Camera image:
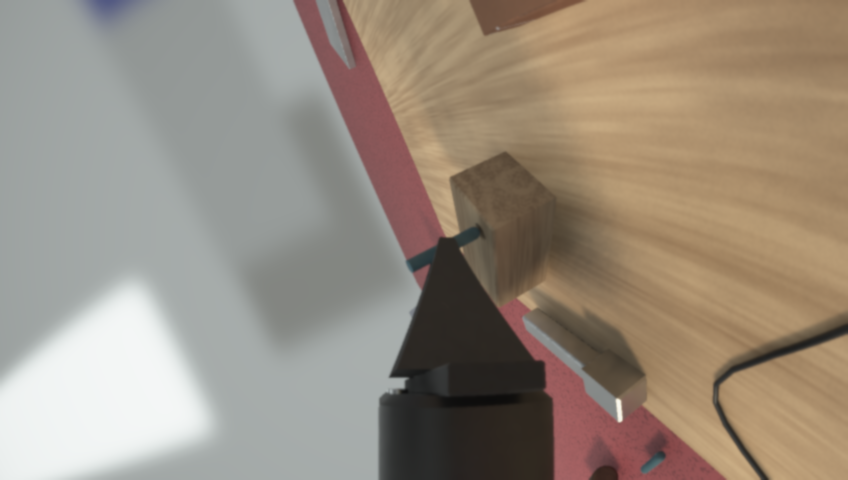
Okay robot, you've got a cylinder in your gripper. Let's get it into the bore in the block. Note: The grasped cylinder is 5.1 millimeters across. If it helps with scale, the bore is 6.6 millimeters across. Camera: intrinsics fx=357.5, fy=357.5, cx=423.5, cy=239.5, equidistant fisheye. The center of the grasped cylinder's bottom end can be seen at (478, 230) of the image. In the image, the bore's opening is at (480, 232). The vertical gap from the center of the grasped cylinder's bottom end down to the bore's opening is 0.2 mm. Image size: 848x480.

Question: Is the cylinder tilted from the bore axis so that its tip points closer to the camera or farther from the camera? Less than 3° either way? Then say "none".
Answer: Farther
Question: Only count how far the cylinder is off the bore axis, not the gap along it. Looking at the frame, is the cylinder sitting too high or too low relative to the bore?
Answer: Too high
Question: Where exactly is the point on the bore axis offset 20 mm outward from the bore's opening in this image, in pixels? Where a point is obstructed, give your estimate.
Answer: (433, 256)
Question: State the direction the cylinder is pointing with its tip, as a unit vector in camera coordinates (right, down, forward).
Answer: [0.85, -0.42, 0.31]
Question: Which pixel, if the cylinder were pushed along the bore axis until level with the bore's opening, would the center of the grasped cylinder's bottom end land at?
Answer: (479, 230)
